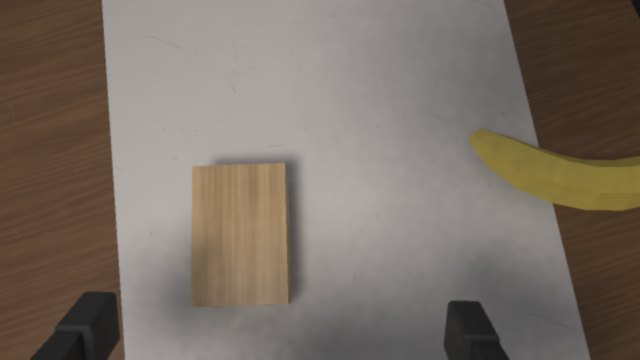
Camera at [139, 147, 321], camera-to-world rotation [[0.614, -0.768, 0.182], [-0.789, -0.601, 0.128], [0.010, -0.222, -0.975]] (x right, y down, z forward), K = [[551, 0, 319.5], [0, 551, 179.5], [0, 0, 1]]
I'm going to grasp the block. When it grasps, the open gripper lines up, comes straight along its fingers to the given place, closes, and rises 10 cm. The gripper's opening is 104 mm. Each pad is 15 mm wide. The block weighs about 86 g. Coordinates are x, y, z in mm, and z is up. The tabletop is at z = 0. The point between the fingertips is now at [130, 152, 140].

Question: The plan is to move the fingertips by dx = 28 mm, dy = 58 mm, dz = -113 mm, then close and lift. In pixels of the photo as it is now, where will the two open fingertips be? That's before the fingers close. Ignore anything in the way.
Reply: [146, 202] and [338, 207]

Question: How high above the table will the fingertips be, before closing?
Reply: 26 mm

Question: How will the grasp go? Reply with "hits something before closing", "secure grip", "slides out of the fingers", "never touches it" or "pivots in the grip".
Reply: secure grip
